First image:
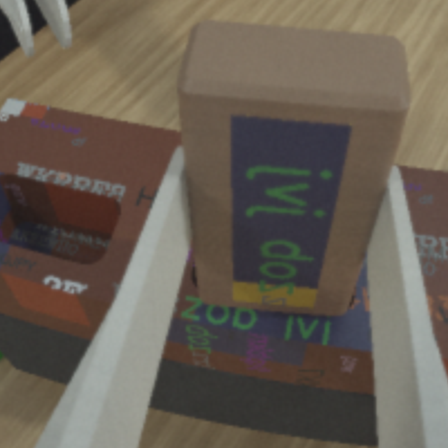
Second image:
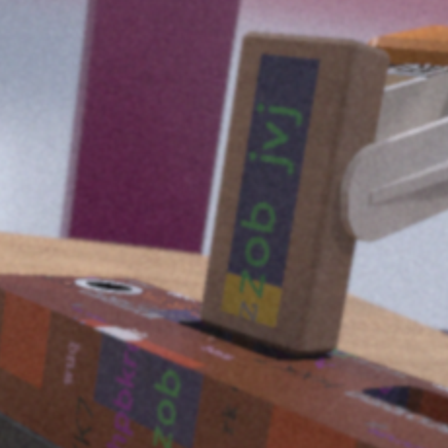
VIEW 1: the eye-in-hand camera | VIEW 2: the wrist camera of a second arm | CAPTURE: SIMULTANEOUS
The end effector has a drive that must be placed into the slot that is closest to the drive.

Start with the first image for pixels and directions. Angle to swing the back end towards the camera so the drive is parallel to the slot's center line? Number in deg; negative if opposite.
0.0
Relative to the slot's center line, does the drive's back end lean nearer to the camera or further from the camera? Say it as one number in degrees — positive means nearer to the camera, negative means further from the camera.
0.0
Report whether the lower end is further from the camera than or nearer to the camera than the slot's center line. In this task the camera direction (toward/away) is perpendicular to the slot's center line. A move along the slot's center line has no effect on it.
Nearer
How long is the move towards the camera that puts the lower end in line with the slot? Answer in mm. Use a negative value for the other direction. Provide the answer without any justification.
-5
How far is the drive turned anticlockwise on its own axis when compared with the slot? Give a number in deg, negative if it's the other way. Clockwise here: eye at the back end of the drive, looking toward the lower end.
+5.0
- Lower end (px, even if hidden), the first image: [275, 282]
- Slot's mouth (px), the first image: [276, 265]
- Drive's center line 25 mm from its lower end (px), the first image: [280, 225]
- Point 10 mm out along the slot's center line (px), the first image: [278, 244]
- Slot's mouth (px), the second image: [253, 339]
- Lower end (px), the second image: [266, 337]
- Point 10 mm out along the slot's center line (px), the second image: [260, 298]
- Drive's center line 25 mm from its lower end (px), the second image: [283, 236]
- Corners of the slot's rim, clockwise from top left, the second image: [169, 320], [232, 320], [340, 358], [278, 362]
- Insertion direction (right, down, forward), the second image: [-0.17, 0.97, 0.19]
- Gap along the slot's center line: 0 mm
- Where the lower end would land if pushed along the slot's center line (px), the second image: [266, 338]
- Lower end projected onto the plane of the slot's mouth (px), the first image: [275, 282]
